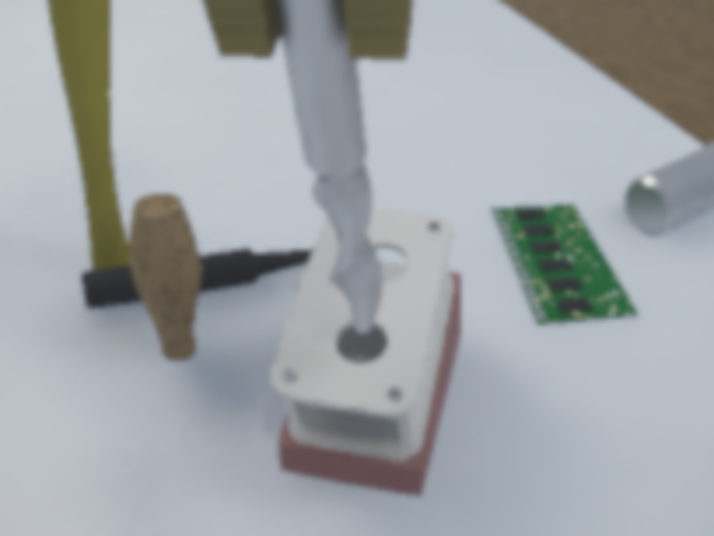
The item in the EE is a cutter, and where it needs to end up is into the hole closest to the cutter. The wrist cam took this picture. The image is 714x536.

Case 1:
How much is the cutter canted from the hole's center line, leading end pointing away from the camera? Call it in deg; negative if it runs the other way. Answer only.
4
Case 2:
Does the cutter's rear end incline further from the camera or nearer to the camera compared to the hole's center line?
Nearer
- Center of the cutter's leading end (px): (362, 311)
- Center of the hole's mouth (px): (361, 341)
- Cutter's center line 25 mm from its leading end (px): (352, 256)
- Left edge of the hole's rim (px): (334, 345)
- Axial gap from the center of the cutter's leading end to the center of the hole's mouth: 14.0 mm
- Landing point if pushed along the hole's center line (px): (367, 341)
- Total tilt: 4°
